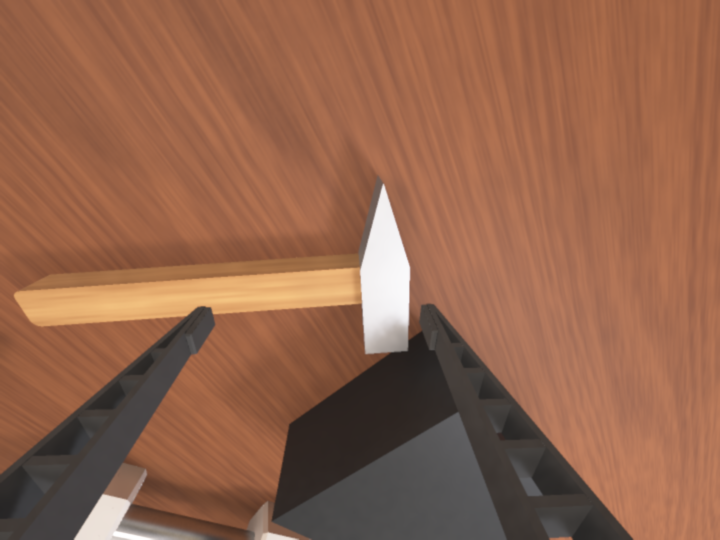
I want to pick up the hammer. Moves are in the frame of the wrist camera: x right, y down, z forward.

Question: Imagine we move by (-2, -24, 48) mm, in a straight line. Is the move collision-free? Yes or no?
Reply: No

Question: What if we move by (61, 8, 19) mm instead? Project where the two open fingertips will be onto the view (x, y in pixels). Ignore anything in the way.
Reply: (379, 327) and (550, 325)

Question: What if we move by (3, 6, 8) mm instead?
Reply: (233, 327) and (423, 324)

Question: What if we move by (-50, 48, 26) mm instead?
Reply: (131, 412) and (300, 407)

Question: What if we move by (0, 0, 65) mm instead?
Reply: (269, 298) and (397, 296)

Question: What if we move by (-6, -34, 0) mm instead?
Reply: (197, 221) and (403, 221)

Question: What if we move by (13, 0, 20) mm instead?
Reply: (266, 308) and (439, 306)

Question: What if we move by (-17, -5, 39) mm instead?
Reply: (219, 293) and (371, 292)
